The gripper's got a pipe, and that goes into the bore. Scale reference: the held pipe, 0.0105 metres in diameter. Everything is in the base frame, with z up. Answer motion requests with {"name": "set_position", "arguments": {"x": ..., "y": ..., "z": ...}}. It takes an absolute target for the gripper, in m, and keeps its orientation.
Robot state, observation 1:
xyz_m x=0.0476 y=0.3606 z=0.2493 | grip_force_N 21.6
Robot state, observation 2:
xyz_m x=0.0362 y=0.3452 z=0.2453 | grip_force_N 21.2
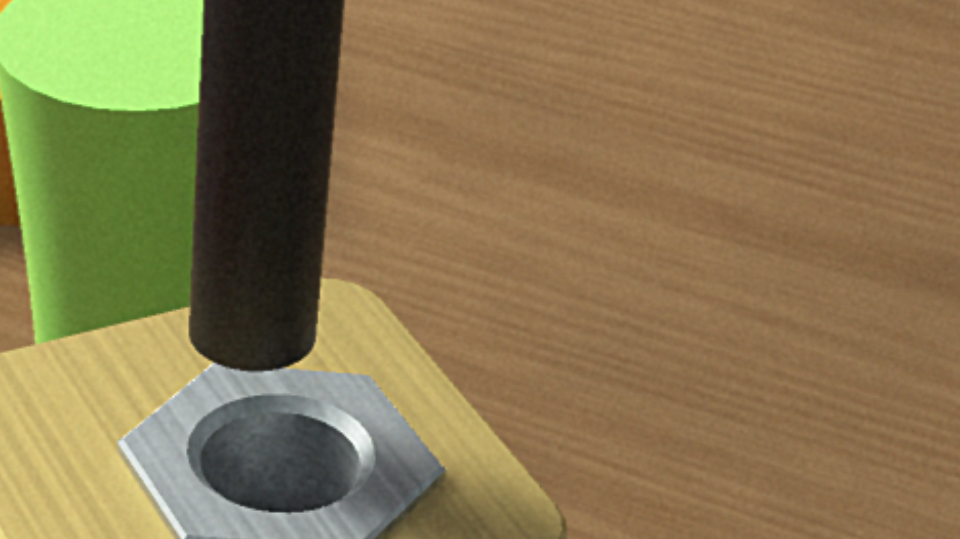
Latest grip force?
21.2 N
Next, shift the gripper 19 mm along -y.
{"name": "set_position", "arguments": {"x": 0.0362, "y": 0.3262, "z": 0.2453}}
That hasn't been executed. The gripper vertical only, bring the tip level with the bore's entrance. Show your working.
Now at x=0.0362 y=0.3452 z=0.2453
Move by x=0.0000 y=0.0000 z=-0.0102
x: 0.0362 + 0.0000 = 0.0362
y: 0.3452 + 0.0000 = 0.3452
z: 0.2453 - 0.0102 = 0.2351
Final answer: {"name": "set_position", "arguments": {"x": 0.0362, "y": 0.3452, "z": 0.2351}}
